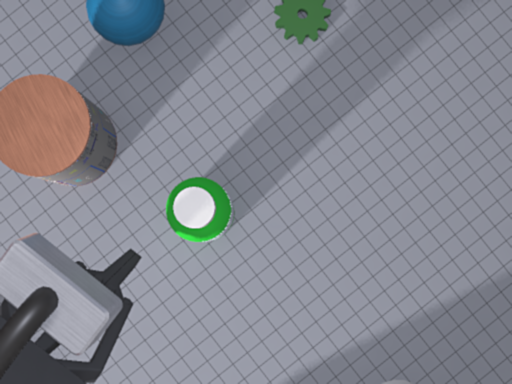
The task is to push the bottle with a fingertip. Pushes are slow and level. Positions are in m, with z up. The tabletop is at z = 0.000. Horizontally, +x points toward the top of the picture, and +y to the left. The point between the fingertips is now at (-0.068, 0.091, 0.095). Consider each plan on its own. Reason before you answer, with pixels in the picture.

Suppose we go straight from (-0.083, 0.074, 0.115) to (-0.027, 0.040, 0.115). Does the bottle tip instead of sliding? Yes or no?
Center of mass: (201, 210)
Path: (152, 279) to (200, 200)
The push is 0.115 m up, and the edge of the base is 0.024 m past the center of mass.
Tipping takes table friction over about 0.2, and most tables have more.
Answer: Yes

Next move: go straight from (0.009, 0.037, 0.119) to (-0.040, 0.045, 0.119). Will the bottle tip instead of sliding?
Center of mass: (201, 210)
Path: (205, 149) to (193, 218)
The push is 0.119 m up, and the edge of the base is 0.024 m past the center of mass.
Tipping takes table friction over about 0.2, and most tables have more.
Answer: Yes

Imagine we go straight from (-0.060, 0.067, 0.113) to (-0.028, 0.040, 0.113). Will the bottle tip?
Center of mass: (201, 210)
Path: (163, 247) to (201, 202)
The push is 0.113 m up, and the edge of the base is 0.024 m past the center of mass.
Tipping takes table friction over about 0.2, and most tables have more.
Answer: Yes
